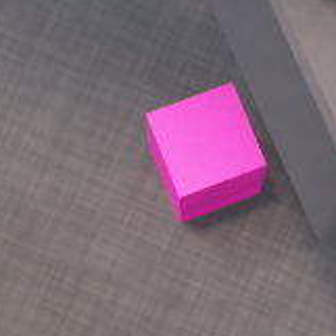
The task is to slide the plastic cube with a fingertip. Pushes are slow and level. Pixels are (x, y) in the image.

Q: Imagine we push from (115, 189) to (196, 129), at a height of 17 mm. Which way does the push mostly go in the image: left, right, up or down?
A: right

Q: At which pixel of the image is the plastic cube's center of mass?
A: (205, 155)

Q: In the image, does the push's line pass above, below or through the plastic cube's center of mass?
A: Above it

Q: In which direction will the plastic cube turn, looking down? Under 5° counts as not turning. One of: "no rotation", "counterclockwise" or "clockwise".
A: clockwise
